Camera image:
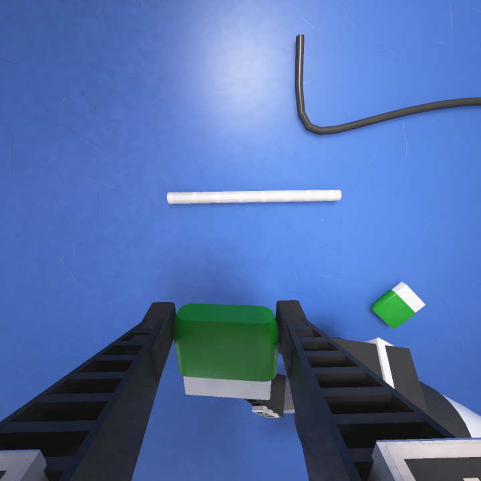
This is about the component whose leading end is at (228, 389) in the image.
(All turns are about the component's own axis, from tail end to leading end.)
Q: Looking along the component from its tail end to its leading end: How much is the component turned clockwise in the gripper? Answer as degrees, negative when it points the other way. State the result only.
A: 5
